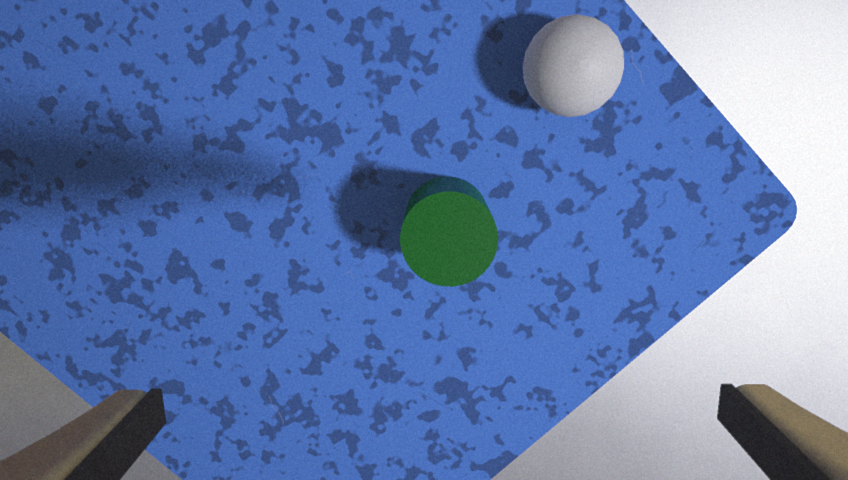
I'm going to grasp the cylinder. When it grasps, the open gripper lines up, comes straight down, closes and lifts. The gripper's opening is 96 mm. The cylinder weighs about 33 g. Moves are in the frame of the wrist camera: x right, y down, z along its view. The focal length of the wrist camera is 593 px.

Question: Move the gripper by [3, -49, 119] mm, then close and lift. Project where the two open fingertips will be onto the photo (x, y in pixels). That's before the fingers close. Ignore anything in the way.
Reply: [312, 187] and [568, 183]

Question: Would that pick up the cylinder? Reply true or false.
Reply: false

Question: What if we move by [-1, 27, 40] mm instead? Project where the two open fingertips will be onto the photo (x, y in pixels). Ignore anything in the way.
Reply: [235, 468] and [631, 466]

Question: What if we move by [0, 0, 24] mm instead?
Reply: [214, 373] and [660, 369]

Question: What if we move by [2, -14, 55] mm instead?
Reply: [261, 295] and [621, 290]
